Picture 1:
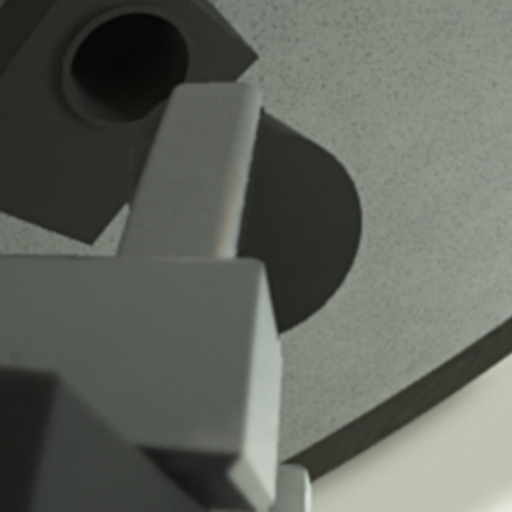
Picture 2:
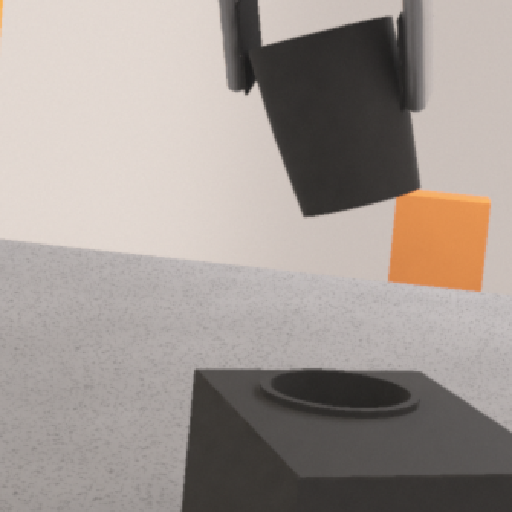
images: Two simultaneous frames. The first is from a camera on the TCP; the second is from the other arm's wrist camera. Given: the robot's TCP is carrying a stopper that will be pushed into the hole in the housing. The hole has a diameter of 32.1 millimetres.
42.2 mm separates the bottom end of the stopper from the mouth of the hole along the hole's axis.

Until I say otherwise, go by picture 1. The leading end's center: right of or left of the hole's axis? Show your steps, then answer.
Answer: Leading end at (197, 157), hole at (130, 70)
Gap along the axis ≈ 42.2 mm
Pushed straight in, it lands at (146, 62)
Its miss has a component of 17.6 px right
Scale that way ≈ 3.88 px/mm
Offset = 17.6 / 3.88 = 4.5 mm
=> Right

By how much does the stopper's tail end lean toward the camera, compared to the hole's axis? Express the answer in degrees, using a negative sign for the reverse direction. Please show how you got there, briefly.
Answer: If it were straight, the stopper would be seen about 42° from end-on
It's seen about 22° from end-on
Its tail end leans 42 - 22 = 20° toward the camera, so its leading end points away from the camera
=> 20
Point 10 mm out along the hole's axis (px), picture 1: (139, 88)
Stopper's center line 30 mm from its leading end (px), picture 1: (237, 220)
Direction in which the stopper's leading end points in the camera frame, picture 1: [-0.44, -0.44, 0.78]
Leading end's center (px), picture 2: (361, 201)
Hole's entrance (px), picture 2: (340, 388)
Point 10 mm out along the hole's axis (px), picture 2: (344, 345)
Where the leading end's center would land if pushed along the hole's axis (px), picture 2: (343, 384)

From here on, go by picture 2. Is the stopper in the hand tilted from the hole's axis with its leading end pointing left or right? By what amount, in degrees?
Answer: Right, 20°

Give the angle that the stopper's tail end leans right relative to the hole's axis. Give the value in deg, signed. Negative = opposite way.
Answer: -20
